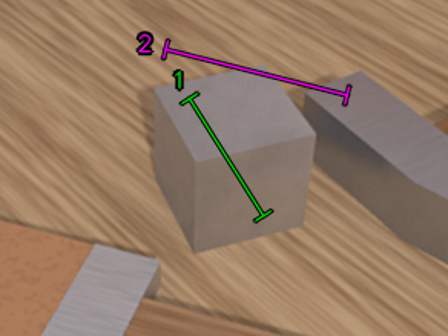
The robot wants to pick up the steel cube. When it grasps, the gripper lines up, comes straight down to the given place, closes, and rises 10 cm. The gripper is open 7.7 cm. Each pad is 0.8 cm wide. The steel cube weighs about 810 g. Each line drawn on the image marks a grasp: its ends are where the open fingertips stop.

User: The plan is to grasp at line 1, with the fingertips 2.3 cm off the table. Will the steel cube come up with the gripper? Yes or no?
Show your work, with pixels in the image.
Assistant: Open fingertips: (189, 98) and (263, 215)
Way in: clear.
The fingers overlap it by 2.4 cm from their tips.
Width at the pads: 4.6 cm
Once gripped, the pads press on it head-on.
Weight: about 810 g
Center of mass: (229, 158), 0.1 cm horizontally from the middle of where it's gripped
The pads can hold that.
Answer: Yes
